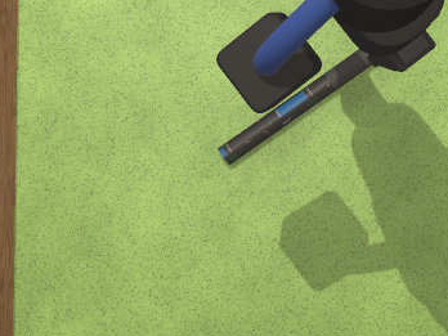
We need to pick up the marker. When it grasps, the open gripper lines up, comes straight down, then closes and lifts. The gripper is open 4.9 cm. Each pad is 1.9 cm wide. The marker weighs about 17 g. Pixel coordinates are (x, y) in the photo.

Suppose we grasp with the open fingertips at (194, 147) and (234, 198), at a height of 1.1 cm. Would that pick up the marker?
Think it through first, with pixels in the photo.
Way in: clear.
Between the pads: nothing. They close 0.3 cm to the side of it.
Answer: No
